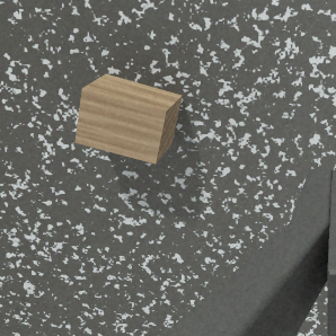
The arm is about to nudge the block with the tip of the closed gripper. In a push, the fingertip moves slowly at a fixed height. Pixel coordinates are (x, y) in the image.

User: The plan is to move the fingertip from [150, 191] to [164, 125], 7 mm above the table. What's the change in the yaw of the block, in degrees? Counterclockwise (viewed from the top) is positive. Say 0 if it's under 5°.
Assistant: 38

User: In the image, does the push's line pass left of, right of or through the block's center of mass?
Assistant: Right of it

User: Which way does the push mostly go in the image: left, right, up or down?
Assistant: up
